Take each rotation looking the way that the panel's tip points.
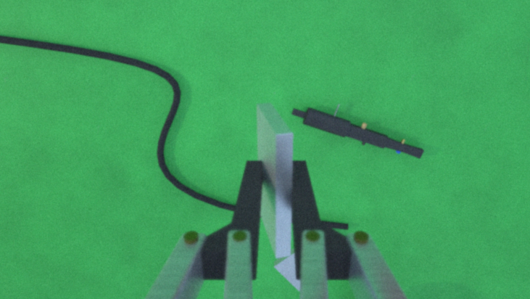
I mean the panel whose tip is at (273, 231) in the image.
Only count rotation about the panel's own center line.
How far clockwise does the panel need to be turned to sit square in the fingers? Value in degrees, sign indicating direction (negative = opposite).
15
